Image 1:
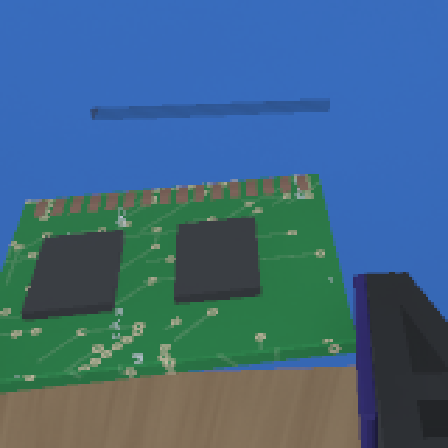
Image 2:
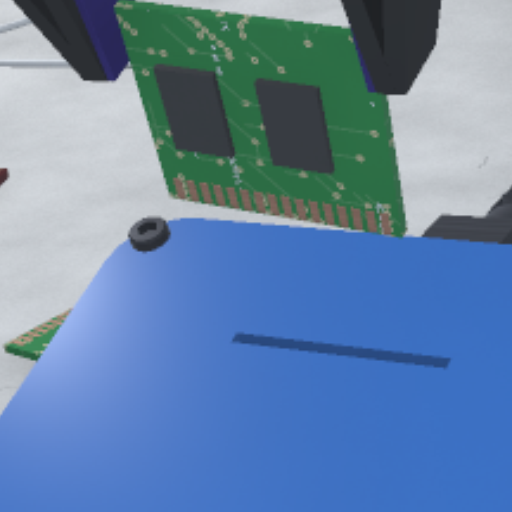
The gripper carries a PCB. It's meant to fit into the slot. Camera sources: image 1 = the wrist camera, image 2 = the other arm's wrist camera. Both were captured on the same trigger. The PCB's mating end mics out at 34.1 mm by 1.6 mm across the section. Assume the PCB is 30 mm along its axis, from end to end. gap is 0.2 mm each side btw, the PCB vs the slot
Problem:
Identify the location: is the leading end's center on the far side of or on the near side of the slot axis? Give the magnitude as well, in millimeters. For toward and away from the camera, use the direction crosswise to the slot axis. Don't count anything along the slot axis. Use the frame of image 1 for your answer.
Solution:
near side, 0.3 mm

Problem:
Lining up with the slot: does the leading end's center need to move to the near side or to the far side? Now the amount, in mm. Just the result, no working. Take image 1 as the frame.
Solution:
far side, 0.3 mm

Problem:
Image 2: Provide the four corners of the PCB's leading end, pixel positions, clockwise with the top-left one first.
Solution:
[175, 191], [407, 231], [403, 239], [170, 198]

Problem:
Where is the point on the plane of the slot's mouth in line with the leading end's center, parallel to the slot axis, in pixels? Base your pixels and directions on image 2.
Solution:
[331, 344]

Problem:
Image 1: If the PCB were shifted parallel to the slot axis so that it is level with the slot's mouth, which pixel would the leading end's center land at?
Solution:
[199, 105]

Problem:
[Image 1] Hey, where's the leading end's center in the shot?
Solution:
[175, 191]

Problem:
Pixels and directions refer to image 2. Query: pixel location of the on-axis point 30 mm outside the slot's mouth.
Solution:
[280, 184]

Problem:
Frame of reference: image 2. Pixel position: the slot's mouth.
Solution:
[337, 349]

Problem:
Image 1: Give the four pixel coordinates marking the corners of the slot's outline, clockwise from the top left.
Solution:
[89, 108], [329, 98], [330, 111], [92, 120]

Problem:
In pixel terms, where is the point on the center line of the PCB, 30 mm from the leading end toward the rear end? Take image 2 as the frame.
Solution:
[242, 20]

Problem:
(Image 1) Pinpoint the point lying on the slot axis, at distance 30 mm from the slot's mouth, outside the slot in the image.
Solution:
[181, 224]

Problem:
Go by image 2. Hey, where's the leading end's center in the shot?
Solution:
[285, 214]

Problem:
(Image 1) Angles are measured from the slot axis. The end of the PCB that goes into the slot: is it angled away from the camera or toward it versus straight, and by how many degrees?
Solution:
Away from the camera, 2°

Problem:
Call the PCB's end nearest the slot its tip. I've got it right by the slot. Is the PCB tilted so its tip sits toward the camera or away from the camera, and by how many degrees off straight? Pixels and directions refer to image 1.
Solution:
Tip away from the camera, 2°

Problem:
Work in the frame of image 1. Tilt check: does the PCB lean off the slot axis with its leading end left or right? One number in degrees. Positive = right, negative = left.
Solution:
-6

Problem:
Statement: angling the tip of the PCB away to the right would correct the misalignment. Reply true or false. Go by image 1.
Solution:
true

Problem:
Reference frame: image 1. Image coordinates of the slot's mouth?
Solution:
[210, 109]

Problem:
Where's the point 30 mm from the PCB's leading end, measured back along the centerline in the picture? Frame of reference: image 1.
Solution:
[164, 365]
